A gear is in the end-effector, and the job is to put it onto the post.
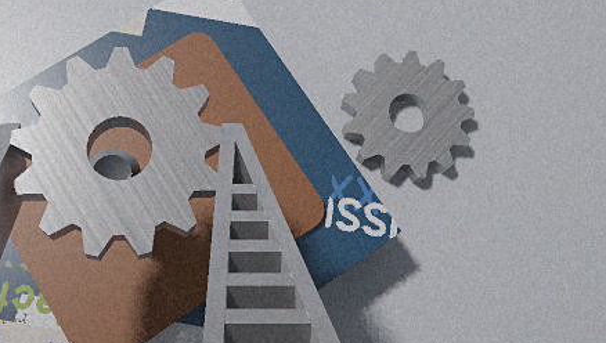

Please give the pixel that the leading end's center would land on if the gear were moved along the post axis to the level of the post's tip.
[125, 166]
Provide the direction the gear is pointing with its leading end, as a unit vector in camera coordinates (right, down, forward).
[-0.12, 0.34, 0.93]
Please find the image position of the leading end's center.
[120, 157]
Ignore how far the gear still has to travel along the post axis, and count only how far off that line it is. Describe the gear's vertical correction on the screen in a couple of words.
Move it down
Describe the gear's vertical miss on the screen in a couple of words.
Too far up
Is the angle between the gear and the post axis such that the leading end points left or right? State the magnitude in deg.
left, 5 degrees
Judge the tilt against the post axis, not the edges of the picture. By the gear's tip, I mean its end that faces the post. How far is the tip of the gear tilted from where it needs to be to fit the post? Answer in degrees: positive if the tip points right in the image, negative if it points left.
-5°
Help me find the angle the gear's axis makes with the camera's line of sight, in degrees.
12 degrees
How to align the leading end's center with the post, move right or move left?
left
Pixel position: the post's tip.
[111, 174]
